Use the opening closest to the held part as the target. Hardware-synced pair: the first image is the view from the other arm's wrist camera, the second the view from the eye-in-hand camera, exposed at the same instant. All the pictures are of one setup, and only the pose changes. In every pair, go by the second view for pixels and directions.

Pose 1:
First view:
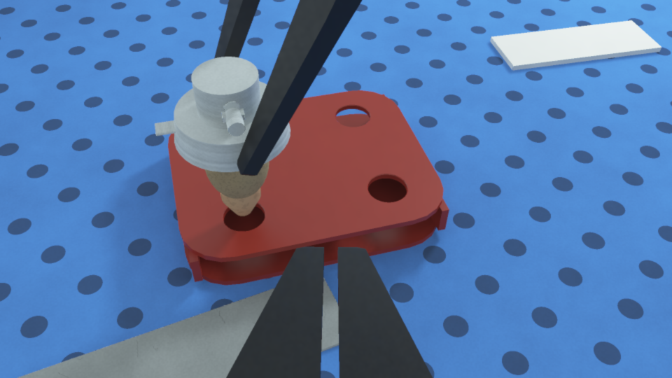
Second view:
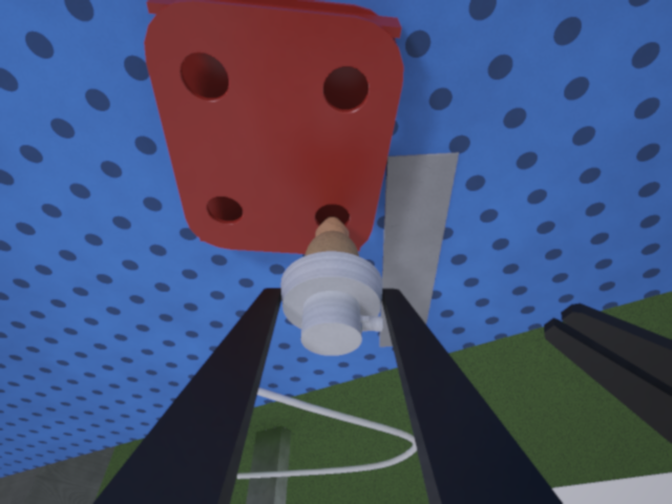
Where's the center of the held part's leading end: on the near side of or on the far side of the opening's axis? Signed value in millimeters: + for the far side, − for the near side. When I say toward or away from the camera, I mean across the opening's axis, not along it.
0.0
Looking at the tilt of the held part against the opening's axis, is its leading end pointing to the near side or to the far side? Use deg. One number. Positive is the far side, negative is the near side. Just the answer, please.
0

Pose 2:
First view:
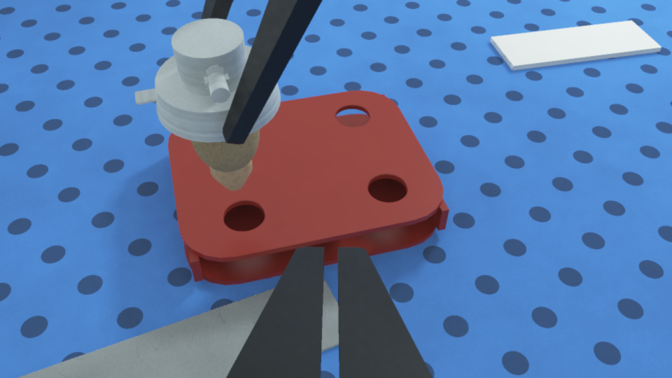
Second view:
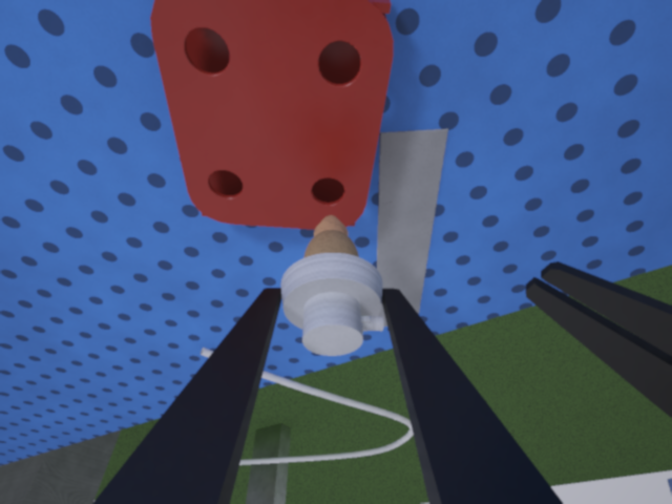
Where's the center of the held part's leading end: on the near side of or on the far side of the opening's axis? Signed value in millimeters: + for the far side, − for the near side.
2.0
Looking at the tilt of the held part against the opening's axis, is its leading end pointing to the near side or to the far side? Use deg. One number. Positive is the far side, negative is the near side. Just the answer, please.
-2

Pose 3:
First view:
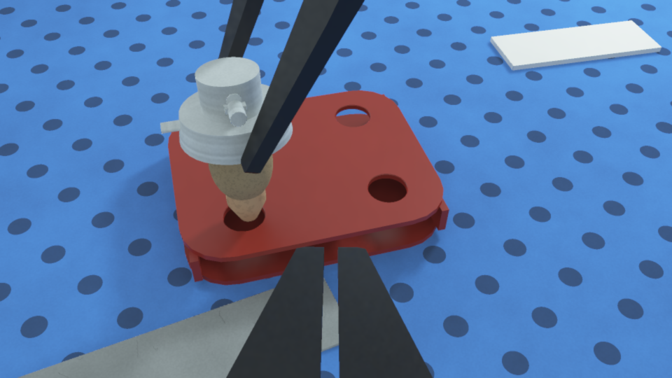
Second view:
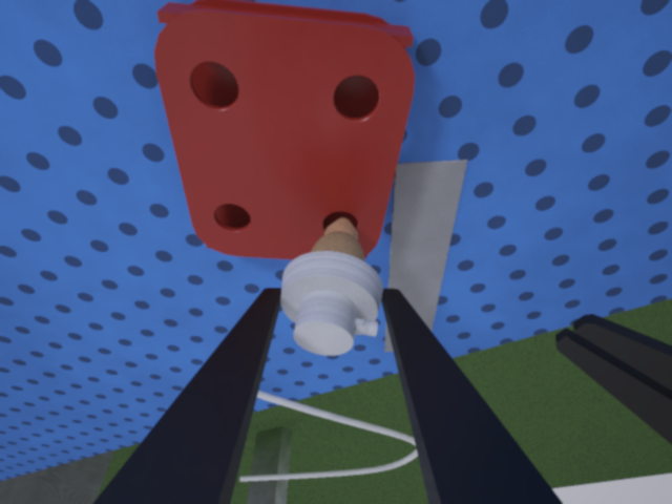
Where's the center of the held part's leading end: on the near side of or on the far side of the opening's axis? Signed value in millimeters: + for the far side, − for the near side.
-1.6
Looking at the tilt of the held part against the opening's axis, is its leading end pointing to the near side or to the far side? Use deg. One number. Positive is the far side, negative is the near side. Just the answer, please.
0
